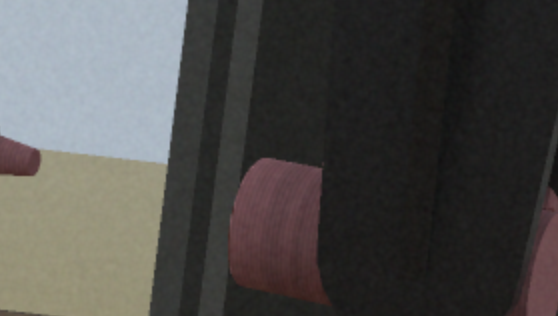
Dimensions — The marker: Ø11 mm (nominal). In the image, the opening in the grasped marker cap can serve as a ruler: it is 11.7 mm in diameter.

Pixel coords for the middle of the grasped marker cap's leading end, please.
(252,221)
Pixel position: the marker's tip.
(34,162)
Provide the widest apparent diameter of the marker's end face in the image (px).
28
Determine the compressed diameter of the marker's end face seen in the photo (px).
12
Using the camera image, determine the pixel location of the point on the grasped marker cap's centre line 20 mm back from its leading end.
(423,256)
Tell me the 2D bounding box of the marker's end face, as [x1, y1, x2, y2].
[28, 149, 40, 176]
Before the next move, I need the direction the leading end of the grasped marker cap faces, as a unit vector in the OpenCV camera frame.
[-0.84, -0.15, 0.52]
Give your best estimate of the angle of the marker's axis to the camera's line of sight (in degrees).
65
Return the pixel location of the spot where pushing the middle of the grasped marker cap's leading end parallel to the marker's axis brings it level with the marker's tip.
(43,179)
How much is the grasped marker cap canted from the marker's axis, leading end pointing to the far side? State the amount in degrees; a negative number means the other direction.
0
